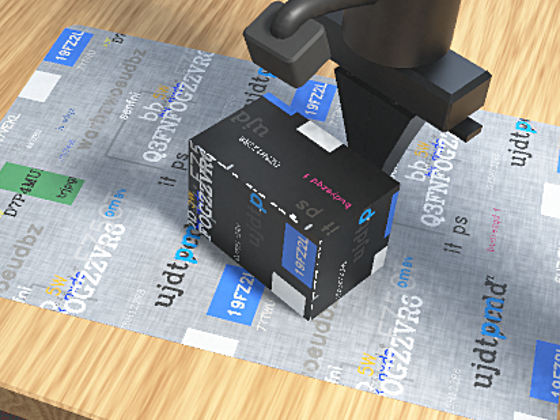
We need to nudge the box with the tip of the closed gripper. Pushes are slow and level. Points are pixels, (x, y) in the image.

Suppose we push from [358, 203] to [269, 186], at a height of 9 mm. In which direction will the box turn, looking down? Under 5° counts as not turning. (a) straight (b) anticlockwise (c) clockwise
b
